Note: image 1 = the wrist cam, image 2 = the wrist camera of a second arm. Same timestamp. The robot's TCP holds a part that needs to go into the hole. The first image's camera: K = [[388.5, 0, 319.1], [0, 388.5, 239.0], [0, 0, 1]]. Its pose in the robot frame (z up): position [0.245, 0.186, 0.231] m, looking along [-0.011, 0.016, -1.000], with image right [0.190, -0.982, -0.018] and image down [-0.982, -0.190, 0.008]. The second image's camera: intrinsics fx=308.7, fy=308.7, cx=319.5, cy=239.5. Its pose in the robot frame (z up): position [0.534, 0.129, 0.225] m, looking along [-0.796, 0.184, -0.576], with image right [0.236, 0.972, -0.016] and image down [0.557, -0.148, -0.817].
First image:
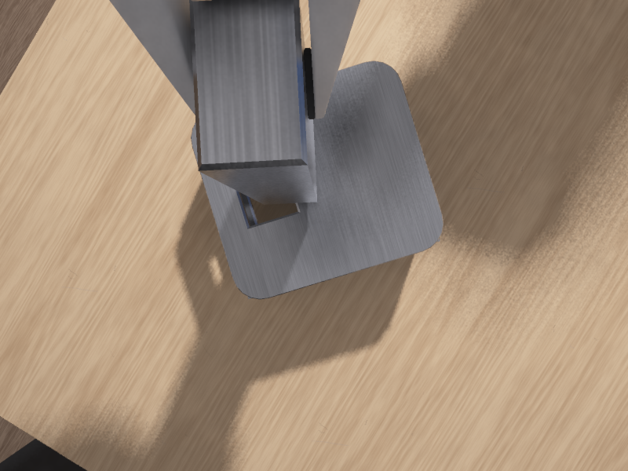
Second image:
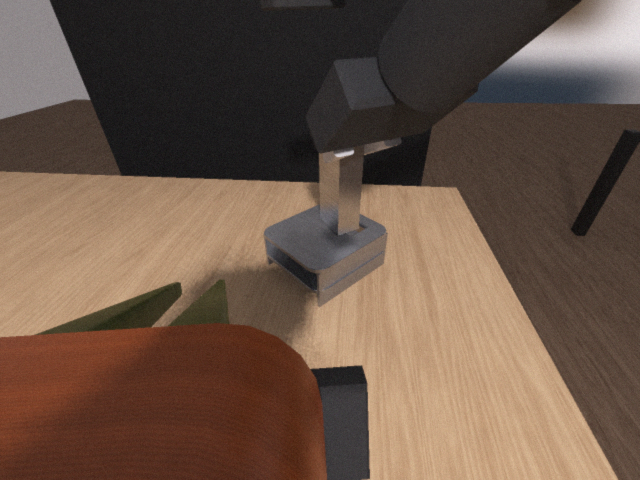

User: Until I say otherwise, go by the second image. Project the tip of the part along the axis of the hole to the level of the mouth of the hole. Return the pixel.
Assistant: (338, 230)

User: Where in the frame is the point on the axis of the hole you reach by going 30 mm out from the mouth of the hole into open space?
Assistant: (347, 199)

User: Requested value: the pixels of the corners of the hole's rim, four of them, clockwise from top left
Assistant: (326, 221), (342, 213), (367, 226), (351, 235)

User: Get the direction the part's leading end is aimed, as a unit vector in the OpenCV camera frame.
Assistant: [0.02, 0.82, 0.58]

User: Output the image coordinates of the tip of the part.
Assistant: (338, 224)

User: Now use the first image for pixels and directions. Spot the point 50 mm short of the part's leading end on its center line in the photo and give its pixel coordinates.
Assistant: (274, 132)

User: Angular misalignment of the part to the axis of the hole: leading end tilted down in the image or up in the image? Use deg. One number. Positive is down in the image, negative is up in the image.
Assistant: 0

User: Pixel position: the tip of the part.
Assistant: (288, 162)

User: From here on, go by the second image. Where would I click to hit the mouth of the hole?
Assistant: (346, 224)

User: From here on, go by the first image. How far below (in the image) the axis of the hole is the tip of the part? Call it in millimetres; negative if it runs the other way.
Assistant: -7.3

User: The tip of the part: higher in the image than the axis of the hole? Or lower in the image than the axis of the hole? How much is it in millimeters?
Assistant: higher, 7.3 mm

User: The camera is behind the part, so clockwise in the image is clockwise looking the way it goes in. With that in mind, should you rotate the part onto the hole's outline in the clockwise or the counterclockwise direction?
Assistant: Rotate it in the counterclockwise direction.

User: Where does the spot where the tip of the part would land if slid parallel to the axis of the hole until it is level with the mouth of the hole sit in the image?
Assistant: (290, 165)

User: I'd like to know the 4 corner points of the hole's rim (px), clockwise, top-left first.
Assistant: (225, 150), (274, 135), (297, 211), (248, 226)

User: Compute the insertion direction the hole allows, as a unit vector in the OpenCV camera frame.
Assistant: [0.02, -0.01, 1.00]

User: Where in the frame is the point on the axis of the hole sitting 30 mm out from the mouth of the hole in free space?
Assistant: (249, 170)

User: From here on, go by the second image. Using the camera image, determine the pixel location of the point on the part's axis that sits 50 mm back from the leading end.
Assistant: (339, 179)

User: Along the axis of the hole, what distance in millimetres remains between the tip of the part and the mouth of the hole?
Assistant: 7.8 mm

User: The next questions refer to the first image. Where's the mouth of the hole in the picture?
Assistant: (261, 180)

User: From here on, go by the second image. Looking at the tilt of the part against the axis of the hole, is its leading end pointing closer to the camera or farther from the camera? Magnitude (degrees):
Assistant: 0 deg
